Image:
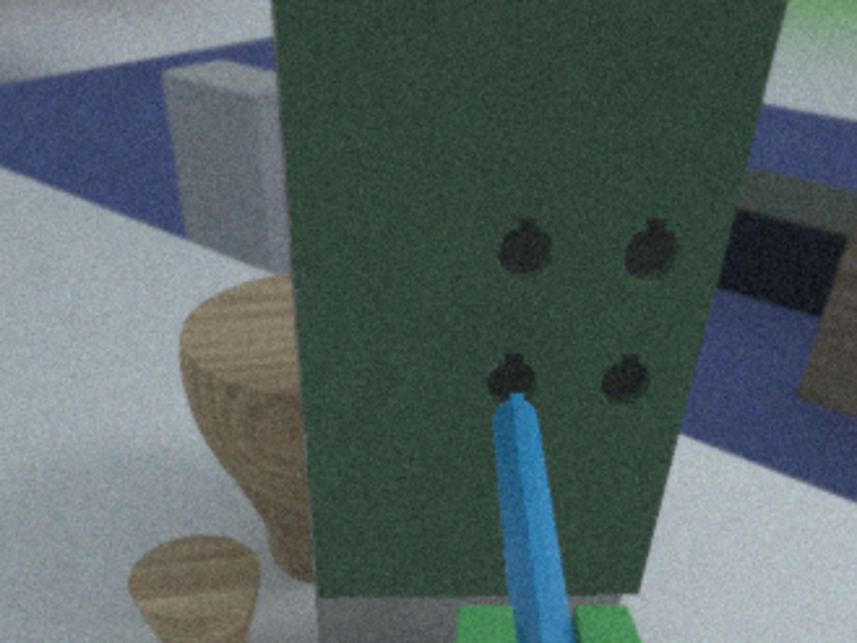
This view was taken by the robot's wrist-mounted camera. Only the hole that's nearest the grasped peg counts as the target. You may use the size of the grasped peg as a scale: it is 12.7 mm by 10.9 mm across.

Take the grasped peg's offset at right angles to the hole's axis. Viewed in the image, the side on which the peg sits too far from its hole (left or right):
Left

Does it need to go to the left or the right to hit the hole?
right

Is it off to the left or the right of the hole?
left

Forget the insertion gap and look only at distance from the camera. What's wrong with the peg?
Too far from the camera.

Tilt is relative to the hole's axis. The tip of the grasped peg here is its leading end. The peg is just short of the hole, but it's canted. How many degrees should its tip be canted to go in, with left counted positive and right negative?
+3°
